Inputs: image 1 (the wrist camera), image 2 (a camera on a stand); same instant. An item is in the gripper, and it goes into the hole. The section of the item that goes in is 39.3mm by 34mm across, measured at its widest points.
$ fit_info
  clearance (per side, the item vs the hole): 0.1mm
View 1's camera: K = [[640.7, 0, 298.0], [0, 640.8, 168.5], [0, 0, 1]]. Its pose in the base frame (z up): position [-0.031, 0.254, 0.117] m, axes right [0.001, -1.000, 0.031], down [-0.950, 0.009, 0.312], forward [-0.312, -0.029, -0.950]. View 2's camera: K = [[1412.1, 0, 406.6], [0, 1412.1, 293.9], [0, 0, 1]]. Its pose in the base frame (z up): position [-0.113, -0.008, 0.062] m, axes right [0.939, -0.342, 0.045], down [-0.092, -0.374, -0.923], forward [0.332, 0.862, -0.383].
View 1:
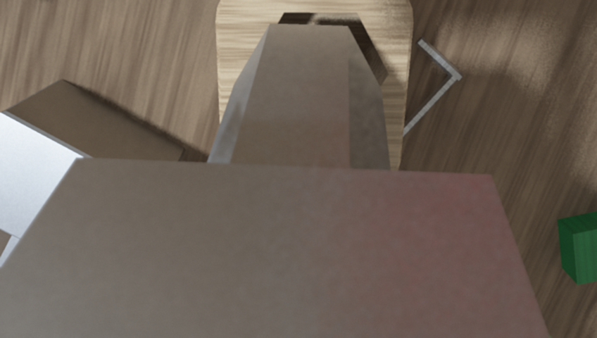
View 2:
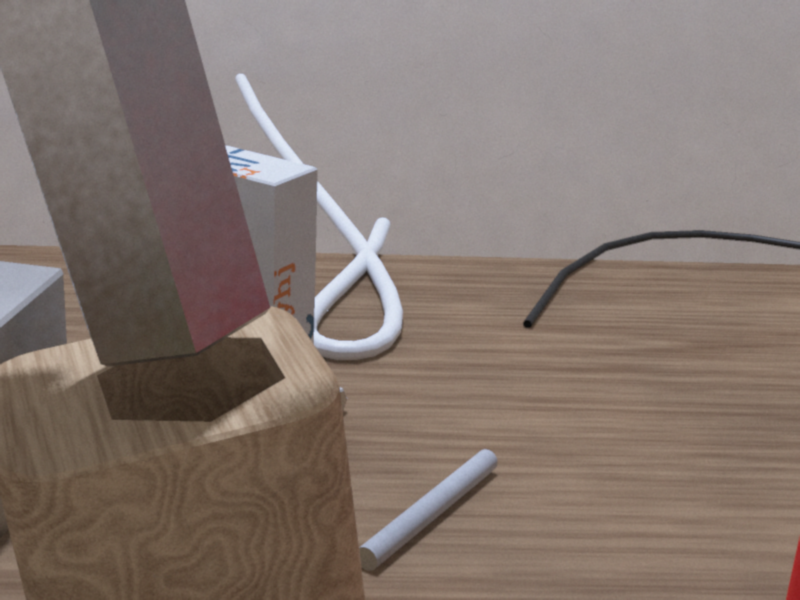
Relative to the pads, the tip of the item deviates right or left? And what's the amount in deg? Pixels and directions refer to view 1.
Right, 5°

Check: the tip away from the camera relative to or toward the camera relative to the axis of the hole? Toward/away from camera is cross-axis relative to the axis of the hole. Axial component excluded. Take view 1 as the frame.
Toward

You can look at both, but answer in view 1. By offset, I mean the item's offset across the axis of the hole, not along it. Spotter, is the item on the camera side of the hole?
Yes

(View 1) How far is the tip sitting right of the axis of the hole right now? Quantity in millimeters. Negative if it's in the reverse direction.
-3.5

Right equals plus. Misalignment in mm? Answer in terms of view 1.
-3.5 mm

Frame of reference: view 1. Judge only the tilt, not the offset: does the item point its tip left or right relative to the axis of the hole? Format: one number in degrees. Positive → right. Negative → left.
6

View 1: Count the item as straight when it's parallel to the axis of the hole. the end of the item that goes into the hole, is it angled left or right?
right

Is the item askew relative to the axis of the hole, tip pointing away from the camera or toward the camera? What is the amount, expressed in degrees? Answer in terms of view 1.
Toward, 5°

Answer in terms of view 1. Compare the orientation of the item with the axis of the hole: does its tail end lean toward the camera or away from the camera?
Away
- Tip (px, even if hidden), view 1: (307, 84)
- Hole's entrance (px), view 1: (318, 73)
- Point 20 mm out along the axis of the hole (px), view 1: (323, 97)
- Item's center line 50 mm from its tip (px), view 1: (295, 188)
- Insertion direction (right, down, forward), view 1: [-0.03, -0.44, 0.90]
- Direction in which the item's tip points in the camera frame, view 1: [0.06, -0.53, 0.84]
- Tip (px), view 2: (179, 325)
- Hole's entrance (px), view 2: (190, 376)
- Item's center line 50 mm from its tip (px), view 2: (105, 83)
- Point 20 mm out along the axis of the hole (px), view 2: (174, 285)
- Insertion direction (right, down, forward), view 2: [0.09, 0.90, 0.42]
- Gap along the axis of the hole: 9.9 mm
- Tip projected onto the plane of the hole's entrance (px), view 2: (186, 368)
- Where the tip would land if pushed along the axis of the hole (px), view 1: (306, 73)
